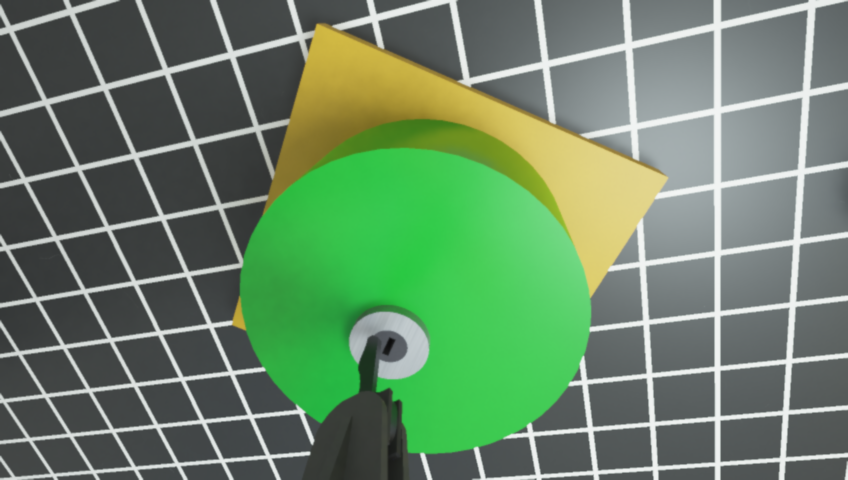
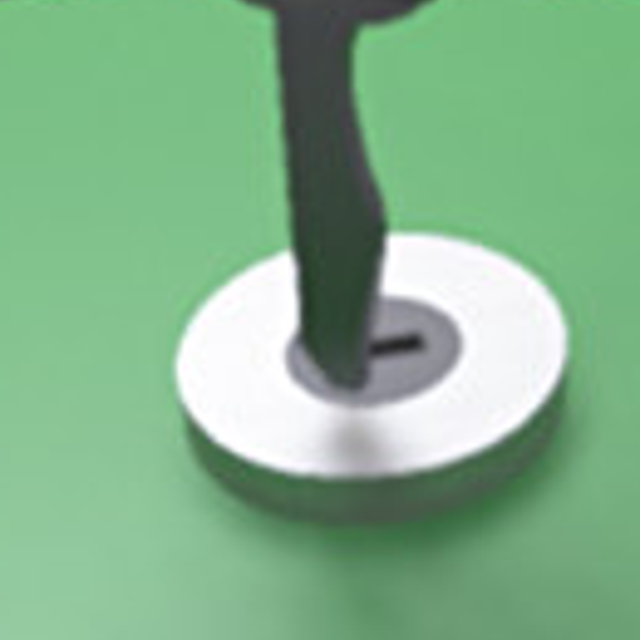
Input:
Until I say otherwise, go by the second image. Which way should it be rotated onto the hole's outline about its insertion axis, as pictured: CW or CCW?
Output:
CCW
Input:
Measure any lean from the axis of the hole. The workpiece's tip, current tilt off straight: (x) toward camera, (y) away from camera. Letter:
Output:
x
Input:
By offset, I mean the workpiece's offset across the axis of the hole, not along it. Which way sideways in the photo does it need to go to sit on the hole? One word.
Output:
right
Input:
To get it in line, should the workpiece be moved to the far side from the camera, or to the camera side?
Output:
To the far side from the camera, 7 mm.
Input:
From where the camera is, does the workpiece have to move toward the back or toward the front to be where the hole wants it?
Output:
back
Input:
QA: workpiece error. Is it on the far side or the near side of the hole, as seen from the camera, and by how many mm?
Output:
Near side, 7 mm
